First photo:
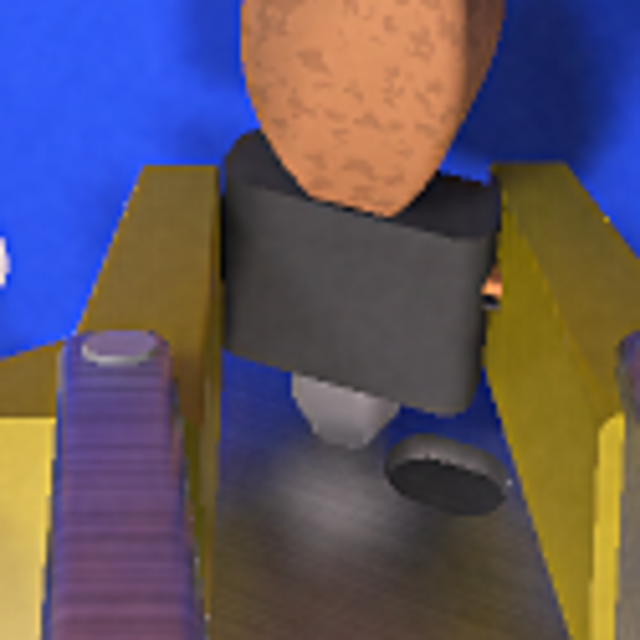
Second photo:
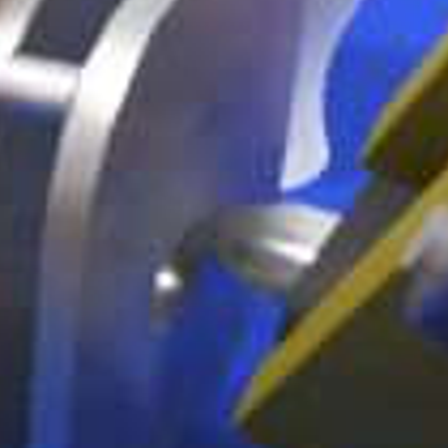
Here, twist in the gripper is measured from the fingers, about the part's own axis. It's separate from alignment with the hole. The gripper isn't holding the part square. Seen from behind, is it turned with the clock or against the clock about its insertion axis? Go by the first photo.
It's turned with the clock.

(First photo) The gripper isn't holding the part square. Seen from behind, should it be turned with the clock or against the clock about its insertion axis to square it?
It should be turned against the clock.

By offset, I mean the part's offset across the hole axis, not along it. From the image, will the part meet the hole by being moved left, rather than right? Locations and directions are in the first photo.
No

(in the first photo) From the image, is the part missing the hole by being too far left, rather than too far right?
Yes

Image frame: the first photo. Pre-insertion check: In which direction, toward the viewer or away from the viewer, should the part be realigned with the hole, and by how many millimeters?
Toward the viewer, 3.9 mm

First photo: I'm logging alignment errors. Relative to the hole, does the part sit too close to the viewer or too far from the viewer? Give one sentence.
It sits too far from the viewer.

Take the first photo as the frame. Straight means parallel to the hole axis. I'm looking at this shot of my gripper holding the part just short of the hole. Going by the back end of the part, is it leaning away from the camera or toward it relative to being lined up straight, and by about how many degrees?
Away from the camera, 4°
